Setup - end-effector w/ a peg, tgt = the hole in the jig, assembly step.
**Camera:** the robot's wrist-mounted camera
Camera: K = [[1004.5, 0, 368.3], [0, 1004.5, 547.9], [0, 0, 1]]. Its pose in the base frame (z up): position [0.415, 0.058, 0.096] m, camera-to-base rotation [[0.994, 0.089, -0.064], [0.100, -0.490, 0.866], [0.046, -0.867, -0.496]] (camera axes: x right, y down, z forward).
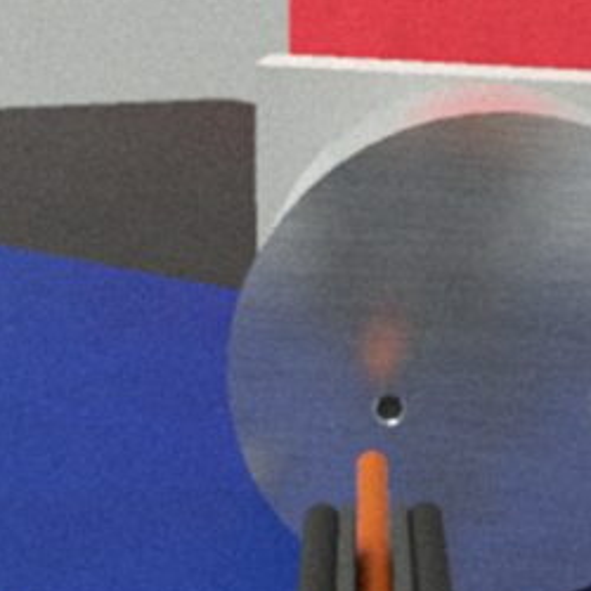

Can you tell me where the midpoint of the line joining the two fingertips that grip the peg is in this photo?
(374, 551)

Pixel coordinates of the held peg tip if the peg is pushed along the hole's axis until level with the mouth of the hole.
(376, 418)

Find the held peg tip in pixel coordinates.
(372, 464)

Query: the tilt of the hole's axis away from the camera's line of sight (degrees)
22°

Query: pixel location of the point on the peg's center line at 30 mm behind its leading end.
(374, 581)

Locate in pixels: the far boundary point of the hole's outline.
(388, 422)

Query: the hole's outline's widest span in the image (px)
28 px

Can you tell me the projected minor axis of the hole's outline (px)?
26 px

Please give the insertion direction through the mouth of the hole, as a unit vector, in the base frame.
[-0.06, 1.00, 0.00]

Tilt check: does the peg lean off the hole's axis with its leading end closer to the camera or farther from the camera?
closer

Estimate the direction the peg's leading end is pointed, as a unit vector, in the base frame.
[-0.11, 0.99, 0.03]

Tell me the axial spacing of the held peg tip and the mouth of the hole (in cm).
1.73 cm

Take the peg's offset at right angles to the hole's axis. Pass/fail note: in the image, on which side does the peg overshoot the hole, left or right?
Left

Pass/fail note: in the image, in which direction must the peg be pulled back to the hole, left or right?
Right

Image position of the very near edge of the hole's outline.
(390, 396)

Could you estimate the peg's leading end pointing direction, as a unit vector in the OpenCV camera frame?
[0.00, -0.52, 0.85]

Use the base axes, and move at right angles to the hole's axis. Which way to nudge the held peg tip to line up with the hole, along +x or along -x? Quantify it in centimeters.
+x, 0.20 cm

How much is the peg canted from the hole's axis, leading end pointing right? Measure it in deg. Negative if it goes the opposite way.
-2

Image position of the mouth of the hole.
(389, 409)

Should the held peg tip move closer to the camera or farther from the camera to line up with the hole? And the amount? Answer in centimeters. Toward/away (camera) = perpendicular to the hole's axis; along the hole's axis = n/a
closer, 0.16 cm

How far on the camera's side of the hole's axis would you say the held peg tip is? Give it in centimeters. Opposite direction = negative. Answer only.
-0.16
